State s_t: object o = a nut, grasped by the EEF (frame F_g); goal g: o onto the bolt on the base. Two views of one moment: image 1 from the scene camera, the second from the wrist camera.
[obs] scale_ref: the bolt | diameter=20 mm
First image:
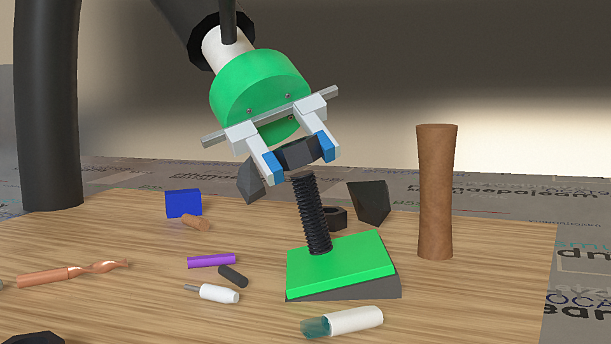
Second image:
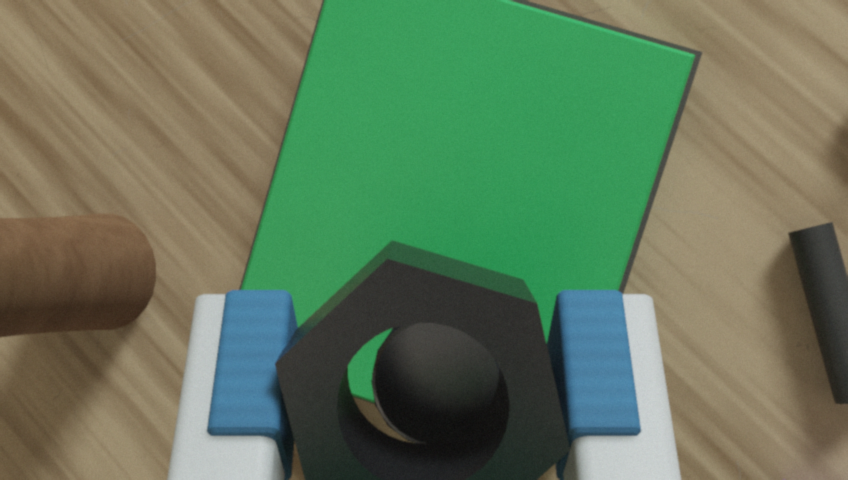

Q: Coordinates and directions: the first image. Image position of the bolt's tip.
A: (301, 173)
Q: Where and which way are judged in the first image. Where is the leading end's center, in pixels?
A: (301, 163)
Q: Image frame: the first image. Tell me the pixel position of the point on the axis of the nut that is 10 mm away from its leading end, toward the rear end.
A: (297, 151)
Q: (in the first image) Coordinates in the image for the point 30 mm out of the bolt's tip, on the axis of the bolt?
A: (292, 136)
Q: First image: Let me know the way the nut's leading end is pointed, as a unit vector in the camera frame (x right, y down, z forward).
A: [0.35, 0.92, 0.15]
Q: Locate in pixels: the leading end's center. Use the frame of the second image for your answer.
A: (423, 370)
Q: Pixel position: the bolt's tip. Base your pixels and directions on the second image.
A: (436, 382)
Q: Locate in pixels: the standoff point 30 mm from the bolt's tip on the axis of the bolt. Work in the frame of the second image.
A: (413, 437)
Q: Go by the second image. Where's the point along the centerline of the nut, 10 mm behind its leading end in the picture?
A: (423, 390)
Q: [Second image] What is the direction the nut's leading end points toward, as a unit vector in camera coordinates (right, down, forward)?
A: [0.00, -0.13, 0.99]
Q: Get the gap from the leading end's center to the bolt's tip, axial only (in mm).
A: 8
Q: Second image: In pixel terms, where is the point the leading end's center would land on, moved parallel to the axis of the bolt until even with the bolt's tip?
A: (429, 359)
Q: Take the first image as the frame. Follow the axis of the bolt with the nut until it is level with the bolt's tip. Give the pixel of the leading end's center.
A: (304, 173)
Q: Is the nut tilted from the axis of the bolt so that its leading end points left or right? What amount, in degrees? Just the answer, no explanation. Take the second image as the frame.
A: 6° left
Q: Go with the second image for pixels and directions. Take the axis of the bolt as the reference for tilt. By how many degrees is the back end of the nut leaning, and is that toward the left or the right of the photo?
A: 6°, toward the right.
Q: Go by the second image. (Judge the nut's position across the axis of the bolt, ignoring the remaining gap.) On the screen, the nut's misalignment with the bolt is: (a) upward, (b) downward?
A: (a) upward
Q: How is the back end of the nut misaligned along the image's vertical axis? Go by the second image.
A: Tilted down
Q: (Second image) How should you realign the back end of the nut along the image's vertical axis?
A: Tilt it up
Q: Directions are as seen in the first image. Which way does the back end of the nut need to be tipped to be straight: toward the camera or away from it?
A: The back end needs to be tipped toward the camera.
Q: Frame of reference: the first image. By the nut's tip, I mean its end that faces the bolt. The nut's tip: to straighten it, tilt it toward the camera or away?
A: Away, by 2°.
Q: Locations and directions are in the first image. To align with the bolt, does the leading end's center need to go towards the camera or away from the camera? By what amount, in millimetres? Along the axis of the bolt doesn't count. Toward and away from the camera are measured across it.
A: 3 mm away
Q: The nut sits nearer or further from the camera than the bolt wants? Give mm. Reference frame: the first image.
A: Nearer, 3 mm.
